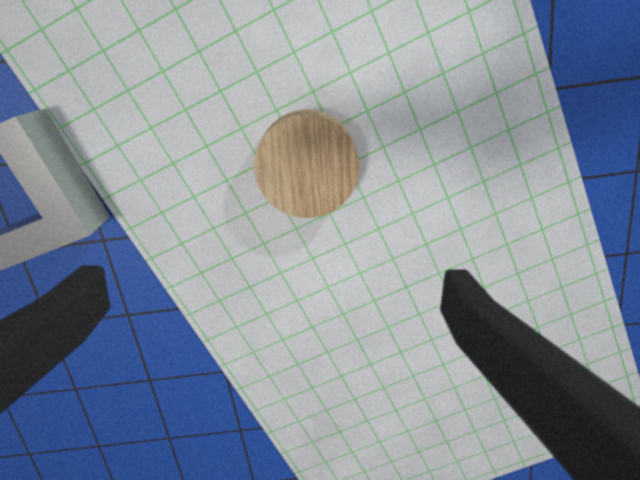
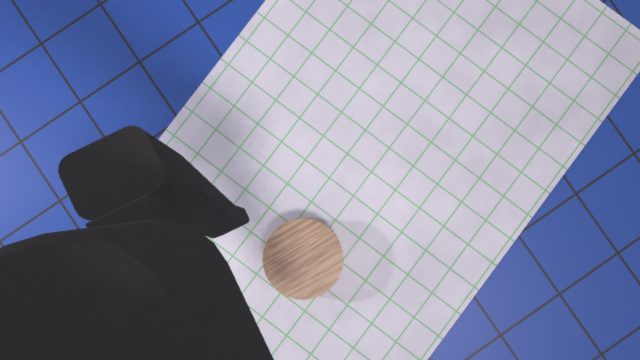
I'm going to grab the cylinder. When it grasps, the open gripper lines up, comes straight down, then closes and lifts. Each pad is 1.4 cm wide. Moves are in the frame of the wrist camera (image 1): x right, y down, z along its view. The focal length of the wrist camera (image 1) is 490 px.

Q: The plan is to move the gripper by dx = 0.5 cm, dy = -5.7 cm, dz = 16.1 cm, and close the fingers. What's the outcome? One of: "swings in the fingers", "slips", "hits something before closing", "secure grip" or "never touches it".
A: secure grip
